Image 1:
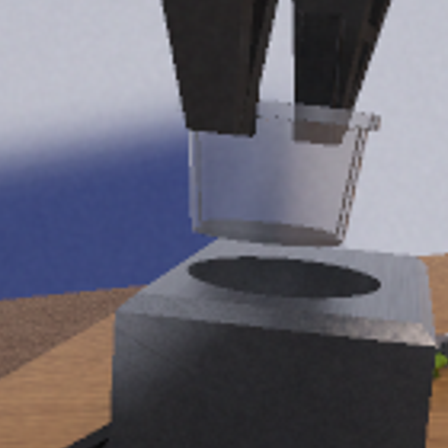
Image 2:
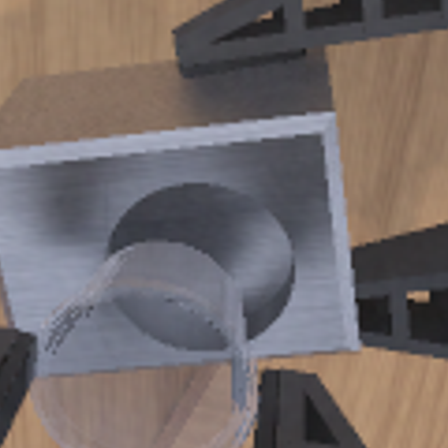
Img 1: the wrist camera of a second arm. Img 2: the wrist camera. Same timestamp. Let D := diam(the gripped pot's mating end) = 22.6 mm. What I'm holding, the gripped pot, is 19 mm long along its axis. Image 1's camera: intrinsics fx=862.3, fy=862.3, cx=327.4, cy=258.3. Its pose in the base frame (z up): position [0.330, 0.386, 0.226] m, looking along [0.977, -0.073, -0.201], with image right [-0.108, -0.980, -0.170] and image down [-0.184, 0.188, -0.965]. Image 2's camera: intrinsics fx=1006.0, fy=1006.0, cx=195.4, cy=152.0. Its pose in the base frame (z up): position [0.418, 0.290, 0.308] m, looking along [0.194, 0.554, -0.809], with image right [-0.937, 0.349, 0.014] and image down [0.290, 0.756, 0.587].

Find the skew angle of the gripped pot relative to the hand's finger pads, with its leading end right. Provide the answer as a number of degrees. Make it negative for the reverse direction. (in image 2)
0
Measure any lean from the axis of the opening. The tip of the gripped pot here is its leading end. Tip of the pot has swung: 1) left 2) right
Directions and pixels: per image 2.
2
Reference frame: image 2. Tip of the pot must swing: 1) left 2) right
1
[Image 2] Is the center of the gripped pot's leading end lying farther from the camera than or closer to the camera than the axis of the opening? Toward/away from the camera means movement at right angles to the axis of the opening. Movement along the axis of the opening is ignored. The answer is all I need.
farther
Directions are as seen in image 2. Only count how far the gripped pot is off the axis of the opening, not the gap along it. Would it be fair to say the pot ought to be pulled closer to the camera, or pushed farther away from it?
pulled
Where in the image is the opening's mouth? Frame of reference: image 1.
(284, 275)
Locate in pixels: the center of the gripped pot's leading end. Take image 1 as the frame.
(268, 235)
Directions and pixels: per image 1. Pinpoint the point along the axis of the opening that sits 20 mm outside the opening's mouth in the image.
(296, 134)
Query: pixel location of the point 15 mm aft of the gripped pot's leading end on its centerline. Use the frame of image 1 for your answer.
(277, 133)
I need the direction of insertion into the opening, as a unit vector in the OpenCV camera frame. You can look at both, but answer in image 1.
[-0.09, 0.98, 0.18]
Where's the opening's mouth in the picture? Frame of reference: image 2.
(199, 270)
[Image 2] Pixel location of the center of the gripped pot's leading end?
(164, 311)
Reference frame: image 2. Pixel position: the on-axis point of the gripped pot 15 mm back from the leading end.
(146, 371)
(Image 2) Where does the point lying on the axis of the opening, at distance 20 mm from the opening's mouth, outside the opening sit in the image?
(187, 346)
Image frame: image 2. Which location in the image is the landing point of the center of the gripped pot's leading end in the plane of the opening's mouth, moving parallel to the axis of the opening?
(168, 295)
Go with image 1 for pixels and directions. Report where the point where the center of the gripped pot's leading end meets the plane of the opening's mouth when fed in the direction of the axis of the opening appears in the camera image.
(265, 266)
